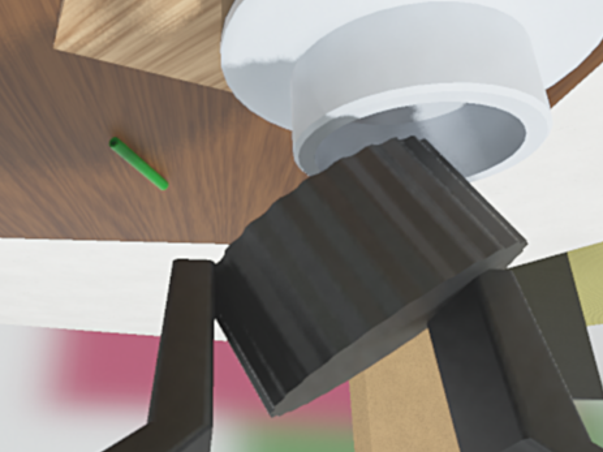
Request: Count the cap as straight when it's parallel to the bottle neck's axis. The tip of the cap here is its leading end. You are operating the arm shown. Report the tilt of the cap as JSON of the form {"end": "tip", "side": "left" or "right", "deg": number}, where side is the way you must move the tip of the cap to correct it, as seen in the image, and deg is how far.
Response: {"end": "tip", "side": "right", "deg": 32}
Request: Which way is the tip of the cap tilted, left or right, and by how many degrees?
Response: Left, 32 degrees
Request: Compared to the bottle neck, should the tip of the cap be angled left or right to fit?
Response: Right.
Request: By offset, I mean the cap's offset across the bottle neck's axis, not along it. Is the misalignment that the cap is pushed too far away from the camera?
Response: Yes
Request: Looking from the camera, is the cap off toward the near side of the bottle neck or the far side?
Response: Far side
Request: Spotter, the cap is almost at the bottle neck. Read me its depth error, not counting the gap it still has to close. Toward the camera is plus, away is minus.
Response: -2 mm
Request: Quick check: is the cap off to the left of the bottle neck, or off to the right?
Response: It's off to the left.
